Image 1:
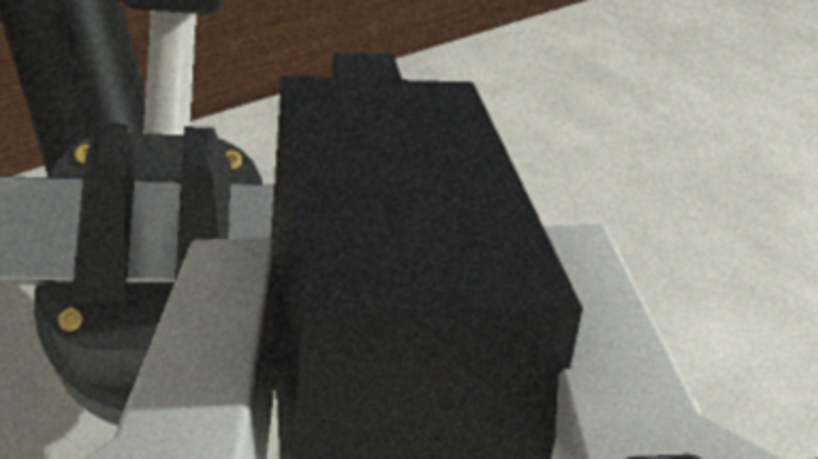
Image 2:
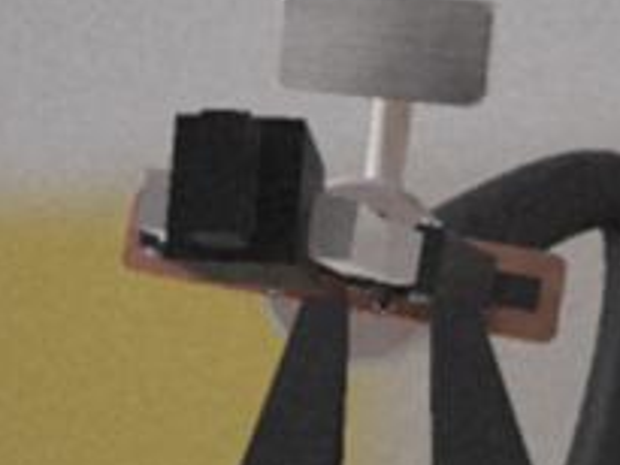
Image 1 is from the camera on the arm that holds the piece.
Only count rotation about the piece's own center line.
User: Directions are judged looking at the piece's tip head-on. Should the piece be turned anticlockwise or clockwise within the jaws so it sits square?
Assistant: clockwise
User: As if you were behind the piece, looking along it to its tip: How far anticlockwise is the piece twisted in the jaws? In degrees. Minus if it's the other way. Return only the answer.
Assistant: -8
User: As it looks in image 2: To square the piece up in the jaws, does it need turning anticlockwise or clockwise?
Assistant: clockwise
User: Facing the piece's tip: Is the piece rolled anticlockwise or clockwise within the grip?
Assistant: anticlockwise
